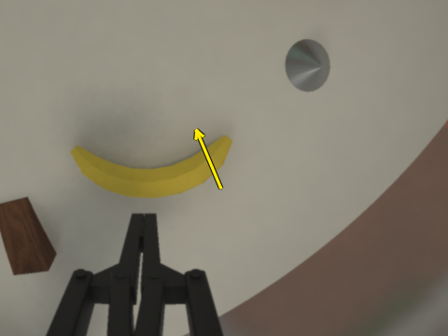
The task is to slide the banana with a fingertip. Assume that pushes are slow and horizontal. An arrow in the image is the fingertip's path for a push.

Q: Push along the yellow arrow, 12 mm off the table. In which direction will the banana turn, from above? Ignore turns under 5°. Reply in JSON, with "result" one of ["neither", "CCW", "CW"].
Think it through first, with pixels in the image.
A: The push goes from (220, 187) to (196, 130).
In the image, it goes mostly up.
The center of mass is at (152, 174).
The push's line passes right of the center of mass.
Pushing up, right of the center of mass, turns it counterclockwise.
Answer: {"result": "CCW"}
